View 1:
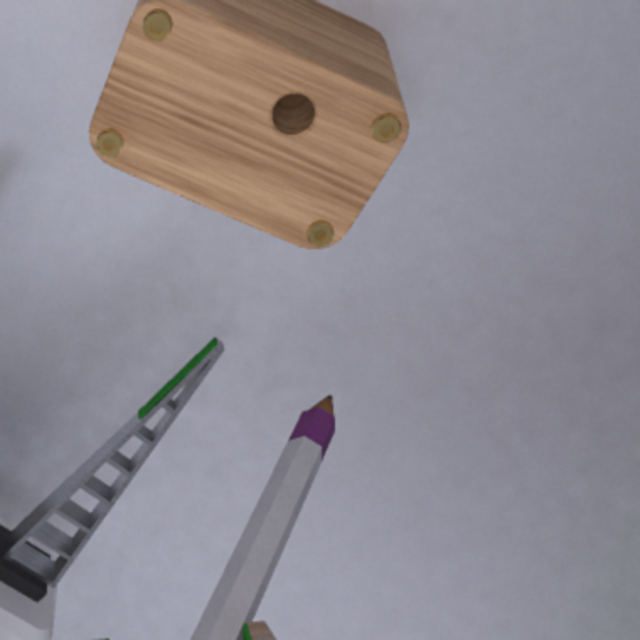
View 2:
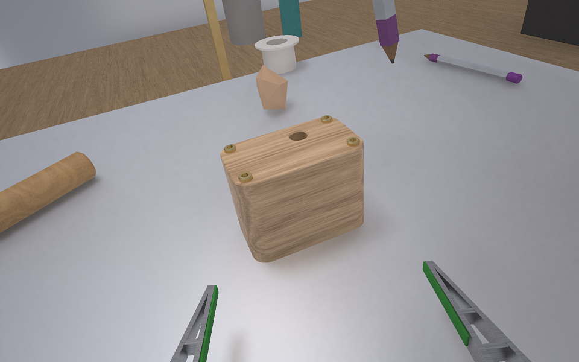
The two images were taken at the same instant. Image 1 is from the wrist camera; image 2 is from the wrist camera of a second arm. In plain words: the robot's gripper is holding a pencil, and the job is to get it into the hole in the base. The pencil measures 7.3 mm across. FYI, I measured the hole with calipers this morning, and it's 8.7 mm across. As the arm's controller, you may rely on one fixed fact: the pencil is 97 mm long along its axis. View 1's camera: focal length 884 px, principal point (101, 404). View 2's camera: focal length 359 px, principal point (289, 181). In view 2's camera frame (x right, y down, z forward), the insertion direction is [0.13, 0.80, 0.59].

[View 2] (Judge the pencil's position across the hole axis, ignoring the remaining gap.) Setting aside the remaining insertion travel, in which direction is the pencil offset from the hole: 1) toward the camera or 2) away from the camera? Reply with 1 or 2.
1
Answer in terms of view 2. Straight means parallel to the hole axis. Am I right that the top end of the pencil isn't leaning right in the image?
Yes
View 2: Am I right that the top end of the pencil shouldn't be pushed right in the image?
No
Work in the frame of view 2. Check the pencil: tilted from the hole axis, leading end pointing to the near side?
no
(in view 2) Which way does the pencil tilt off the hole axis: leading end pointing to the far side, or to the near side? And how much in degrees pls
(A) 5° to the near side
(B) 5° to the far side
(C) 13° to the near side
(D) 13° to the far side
D
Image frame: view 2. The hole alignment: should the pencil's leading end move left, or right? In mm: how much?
39.7 mm left
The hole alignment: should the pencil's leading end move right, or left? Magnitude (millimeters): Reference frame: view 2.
39.7 mm left
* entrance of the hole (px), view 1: (293, 115)
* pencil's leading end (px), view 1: (330, 396)
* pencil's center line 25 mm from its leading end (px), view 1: (294, 473)
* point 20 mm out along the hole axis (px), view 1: (294, 155)
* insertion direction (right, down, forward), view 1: [0.16, -0.63, 0.76]
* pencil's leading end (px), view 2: (392, 62)
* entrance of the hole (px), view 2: (298, 135)
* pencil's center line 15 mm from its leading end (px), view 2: (386, 23)
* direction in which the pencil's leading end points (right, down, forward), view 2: [0.34, 0.62, 0.71]
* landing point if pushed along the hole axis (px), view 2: (388, 151)
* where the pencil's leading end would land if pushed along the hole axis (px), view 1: (323, 296)
